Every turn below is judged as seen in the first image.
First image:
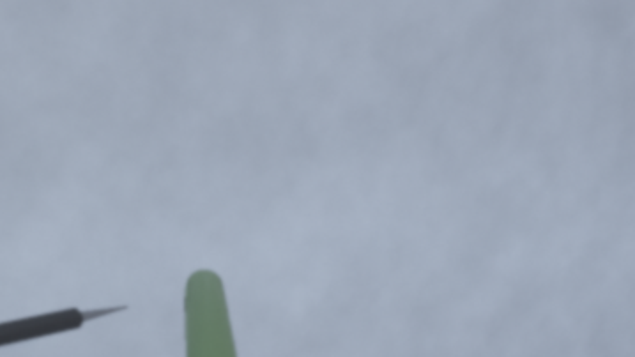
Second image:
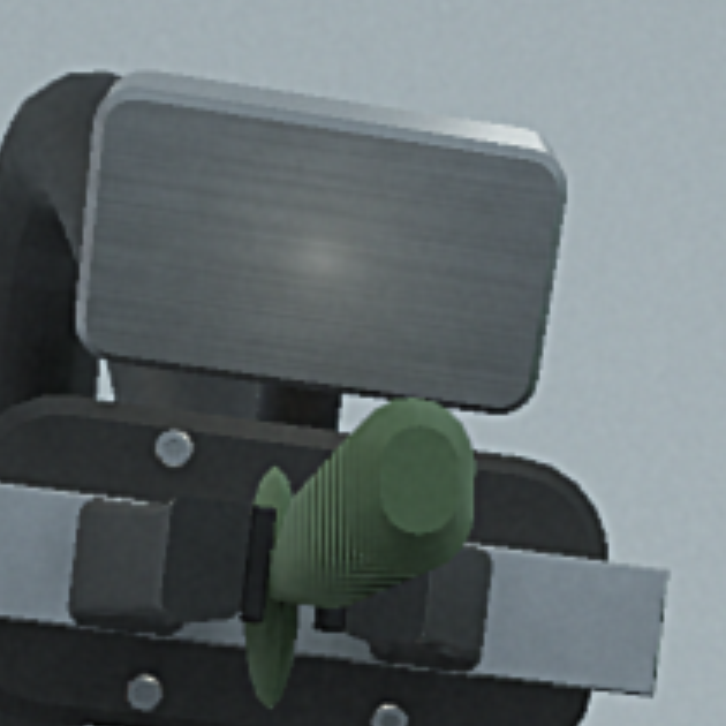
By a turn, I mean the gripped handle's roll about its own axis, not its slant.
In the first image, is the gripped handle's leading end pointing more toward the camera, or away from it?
away

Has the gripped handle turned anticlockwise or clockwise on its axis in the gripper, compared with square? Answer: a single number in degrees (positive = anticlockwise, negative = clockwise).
-5.8
